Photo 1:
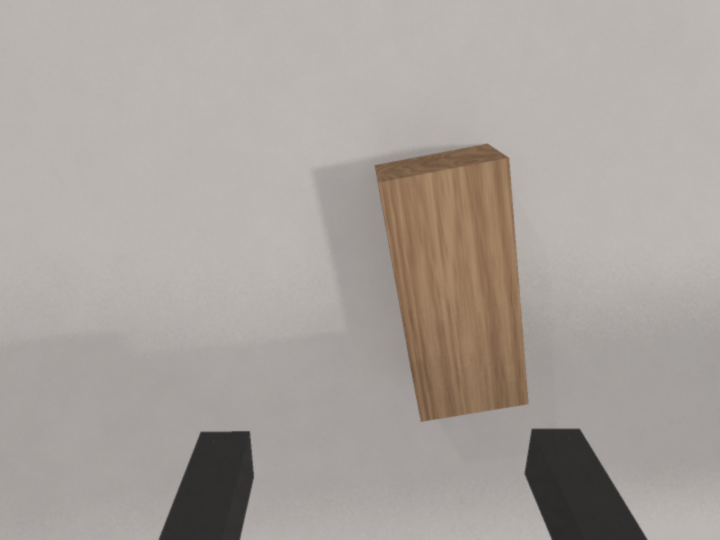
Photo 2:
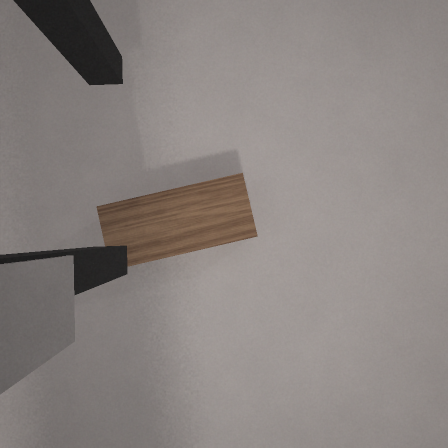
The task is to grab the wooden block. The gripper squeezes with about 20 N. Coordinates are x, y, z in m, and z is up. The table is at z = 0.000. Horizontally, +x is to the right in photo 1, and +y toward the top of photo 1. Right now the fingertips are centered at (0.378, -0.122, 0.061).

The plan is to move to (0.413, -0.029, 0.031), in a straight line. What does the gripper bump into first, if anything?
Nothing
